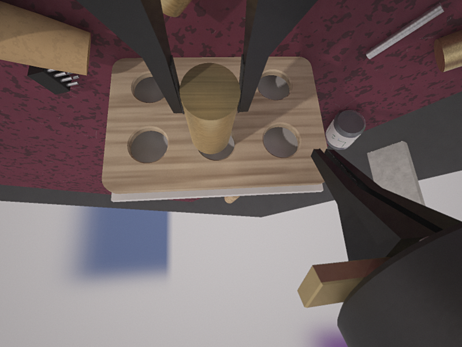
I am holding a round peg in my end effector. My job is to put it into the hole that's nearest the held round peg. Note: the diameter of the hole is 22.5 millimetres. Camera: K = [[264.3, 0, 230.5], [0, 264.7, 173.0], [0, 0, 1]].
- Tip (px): (210, 135)
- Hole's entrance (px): (216, 141)
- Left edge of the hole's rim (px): (197, 141)
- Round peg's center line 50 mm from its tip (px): (210, 97)
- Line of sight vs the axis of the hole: 25 degrees
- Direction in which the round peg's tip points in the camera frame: [-0.07, 0.14, 0.99]
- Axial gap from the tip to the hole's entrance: 9 mm
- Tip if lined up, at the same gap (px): (216, 135)
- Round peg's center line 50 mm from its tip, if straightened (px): (208, 76)
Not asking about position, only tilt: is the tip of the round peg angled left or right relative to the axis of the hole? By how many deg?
Left, 1 degree
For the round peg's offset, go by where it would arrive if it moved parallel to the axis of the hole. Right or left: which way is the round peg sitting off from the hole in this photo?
left
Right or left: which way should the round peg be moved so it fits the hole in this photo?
right
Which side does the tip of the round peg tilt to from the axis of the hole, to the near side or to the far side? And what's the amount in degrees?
Far side, 10 degrees
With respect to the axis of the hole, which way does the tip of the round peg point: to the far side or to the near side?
Far side
